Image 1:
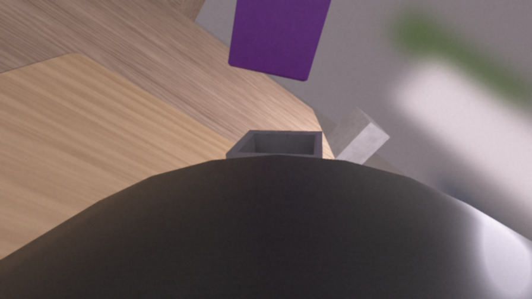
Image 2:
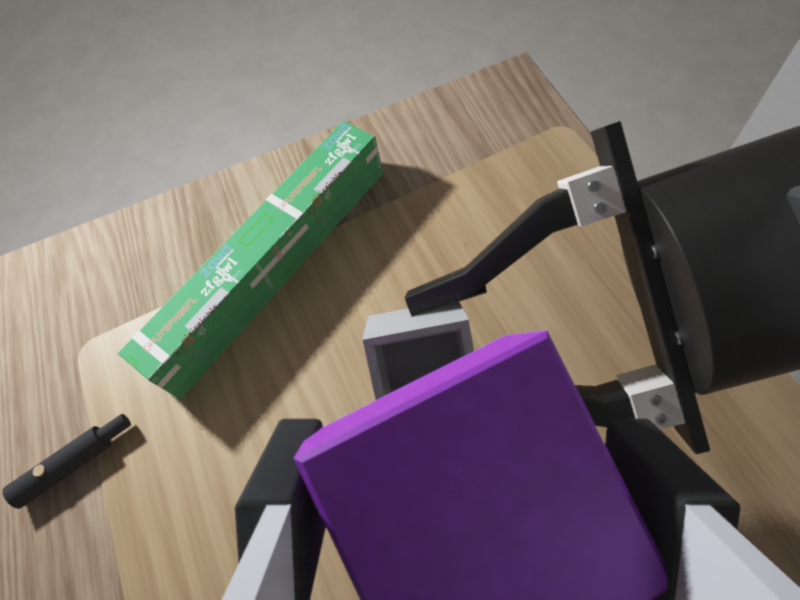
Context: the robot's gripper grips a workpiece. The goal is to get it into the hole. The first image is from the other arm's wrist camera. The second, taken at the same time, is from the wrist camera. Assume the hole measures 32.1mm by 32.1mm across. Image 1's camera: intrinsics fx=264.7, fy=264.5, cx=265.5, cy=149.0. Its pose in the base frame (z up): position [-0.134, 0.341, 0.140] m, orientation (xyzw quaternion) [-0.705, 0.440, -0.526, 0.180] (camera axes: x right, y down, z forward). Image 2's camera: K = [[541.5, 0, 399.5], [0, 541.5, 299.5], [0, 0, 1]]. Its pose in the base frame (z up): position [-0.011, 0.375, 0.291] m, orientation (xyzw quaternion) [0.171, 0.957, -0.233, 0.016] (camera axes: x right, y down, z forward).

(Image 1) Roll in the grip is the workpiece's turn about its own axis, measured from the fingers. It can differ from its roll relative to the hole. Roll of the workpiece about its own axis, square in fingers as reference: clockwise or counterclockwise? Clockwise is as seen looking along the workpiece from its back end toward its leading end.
counterclockwise
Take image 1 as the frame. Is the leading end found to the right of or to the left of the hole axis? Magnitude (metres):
left, 0.0053 m
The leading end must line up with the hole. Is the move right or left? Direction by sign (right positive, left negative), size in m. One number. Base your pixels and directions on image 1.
0.0053
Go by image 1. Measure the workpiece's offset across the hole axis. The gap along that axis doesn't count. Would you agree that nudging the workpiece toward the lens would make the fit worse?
No
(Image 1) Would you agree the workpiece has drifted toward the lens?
No
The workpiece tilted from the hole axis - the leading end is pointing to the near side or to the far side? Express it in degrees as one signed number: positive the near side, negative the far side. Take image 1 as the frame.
-11
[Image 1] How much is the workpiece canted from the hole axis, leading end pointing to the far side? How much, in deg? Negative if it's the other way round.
11
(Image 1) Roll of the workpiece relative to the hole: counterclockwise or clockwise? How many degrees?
counterclockwise, 14°
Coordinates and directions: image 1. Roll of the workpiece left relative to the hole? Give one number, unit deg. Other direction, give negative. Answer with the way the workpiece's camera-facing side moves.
-14
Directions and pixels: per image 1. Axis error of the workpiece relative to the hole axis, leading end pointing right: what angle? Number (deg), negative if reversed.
-14
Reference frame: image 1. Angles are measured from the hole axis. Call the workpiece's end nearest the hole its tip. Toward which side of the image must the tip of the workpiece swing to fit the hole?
Right
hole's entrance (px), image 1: (279, 141)
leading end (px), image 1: (266, 65)
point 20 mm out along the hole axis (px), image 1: (278, 98)
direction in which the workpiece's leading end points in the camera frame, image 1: [-0.22, 0.85, 0.48]
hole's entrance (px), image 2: (425, 380)
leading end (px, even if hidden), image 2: (421, 437)
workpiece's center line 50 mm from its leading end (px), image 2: (449, 473)
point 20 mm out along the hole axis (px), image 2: (427, 400)
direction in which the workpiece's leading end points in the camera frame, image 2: [-0.08, 0.10, 0.99]
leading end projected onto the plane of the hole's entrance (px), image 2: (418, 396)
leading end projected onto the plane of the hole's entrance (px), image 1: (268, 138)
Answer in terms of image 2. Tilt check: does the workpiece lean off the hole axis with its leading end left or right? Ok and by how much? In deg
left, 6°
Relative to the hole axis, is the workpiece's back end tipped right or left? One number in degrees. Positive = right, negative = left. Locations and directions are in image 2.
6
